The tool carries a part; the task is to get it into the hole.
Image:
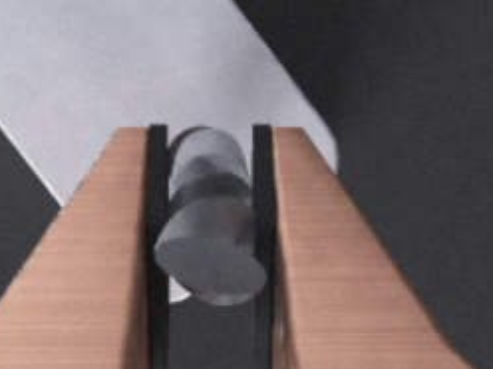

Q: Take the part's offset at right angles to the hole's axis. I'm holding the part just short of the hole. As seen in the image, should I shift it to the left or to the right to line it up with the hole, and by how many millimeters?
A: To the left, 1.1 mm
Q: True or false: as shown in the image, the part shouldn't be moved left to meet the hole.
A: False
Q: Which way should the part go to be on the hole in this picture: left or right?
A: left
